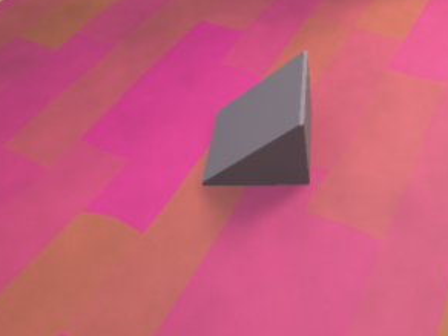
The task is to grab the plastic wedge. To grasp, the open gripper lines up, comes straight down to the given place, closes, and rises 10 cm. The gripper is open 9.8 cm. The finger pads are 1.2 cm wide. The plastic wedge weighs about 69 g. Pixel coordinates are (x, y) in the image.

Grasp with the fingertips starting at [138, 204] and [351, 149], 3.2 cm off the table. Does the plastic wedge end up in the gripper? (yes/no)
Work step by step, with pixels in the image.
Way in: clear.
Between the pads: nothing. They close 0.2 cm to the side of it.
Answer: no
